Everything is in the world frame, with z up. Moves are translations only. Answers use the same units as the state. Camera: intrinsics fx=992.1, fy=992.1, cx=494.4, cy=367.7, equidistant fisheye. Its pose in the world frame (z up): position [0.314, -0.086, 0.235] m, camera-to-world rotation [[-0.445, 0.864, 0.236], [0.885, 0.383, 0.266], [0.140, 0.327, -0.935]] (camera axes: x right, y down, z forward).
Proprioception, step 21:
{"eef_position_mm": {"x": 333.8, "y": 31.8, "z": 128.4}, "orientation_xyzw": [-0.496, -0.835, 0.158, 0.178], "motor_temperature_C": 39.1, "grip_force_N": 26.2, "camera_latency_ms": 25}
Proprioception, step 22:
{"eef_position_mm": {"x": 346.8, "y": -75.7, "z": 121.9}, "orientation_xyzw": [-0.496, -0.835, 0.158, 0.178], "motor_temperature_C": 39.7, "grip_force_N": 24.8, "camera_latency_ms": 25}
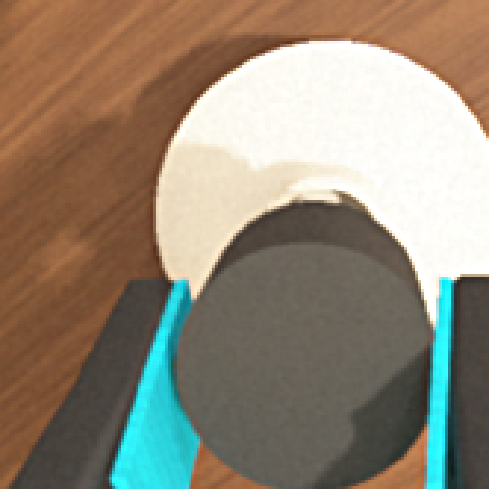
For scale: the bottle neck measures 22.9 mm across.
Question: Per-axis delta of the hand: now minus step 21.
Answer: {"x": 13.0, "y": -107.5, "z": -6.5}
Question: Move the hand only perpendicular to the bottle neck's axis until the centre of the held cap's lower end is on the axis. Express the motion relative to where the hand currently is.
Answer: {"x": -0.2, "y": 0.4, "z": 0.0}
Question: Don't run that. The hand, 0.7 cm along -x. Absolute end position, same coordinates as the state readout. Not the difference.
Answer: {"x": 339.8, "y": -75.7, "z": 121.9}
